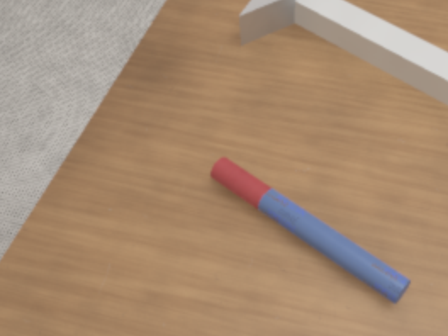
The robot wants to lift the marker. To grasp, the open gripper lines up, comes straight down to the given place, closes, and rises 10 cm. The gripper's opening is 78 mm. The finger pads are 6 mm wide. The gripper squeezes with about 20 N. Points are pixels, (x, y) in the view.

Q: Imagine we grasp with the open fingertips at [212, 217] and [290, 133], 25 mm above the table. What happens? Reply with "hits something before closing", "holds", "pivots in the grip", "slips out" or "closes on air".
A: closes on air
